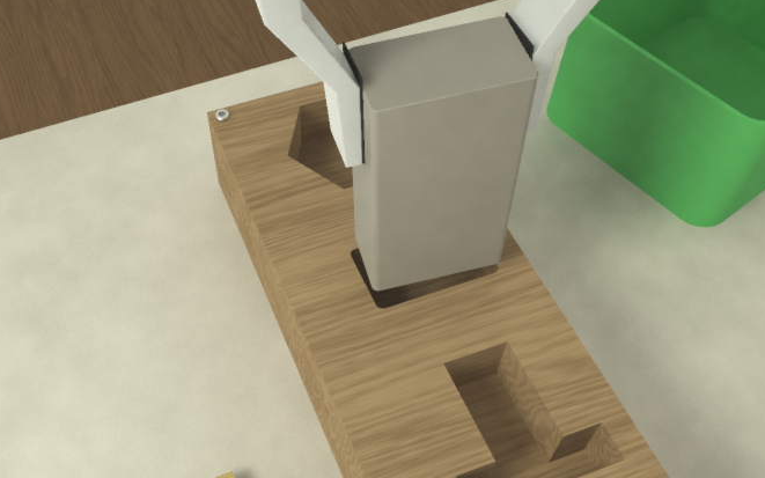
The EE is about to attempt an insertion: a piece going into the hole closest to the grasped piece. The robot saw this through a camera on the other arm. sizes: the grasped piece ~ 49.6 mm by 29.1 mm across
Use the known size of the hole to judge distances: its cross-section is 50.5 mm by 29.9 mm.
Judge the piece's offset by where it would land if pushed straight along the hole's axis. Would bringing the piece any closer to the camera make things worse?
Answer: No
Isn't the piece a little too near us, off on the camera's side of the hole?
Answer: No
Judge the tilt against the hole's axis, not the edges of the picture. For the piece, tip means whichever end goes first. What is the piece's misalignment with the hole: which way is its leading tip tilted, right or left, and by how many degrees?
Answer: Right, 3 degrees
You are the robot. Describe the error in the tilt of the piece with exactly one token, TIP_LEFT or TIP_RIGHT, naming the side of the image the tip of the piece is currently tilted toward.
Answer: TIP_RIGHT
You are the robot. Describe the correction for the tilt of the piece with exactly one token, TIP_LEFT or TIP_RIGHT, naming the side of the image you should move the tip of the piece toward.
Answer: TIP_LEFT
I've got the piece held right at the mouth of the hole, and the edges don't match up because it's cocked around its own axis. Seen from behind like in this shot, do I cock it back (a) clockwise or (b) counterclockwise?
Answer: b
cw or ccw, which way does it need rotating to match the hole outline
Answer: ccw
